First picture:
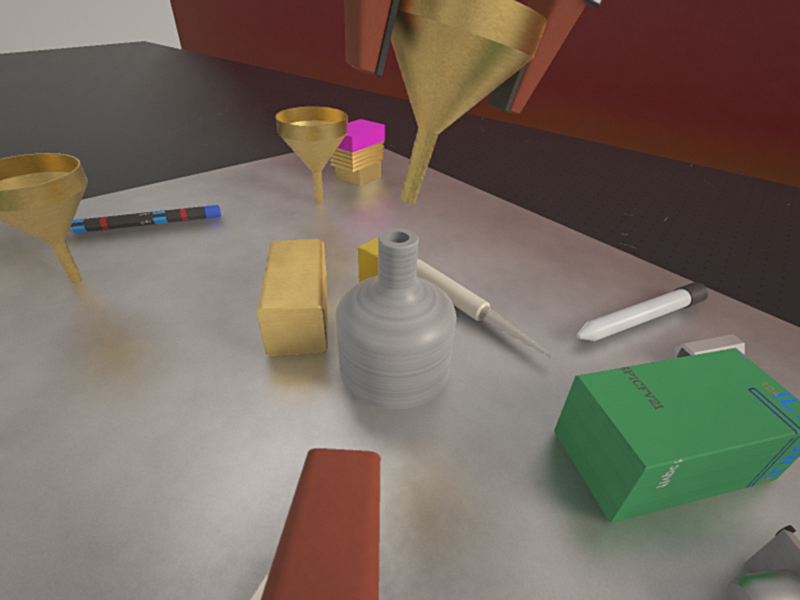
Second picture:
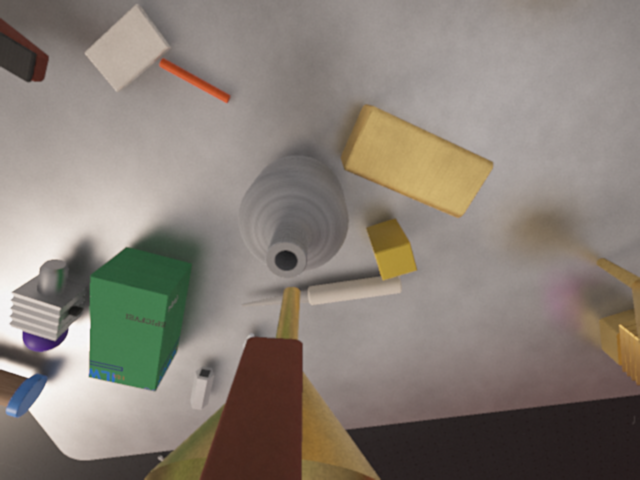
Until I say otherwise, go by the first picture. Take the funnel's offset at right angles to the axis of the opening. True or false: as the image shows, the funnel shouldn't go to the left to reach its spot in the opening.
False
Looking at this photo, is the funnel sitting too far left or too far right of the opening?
It's sitting too far right.
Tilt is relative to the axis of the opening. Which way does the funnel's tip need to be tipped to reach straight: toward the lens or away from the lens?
Away from the lens, by 7°.
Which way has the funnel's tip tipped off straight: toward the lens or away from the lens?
Toward the lens, by 7°.
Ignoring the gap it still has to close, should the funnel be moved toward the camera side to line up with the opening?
Yes
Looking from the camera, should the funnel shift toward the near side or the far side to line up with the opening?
Near side
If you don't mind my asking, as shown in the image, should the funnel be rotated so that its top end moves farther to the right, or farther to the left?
Its top end should move 14° farther to the left.
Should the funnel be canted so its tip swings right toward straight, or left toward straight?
Right
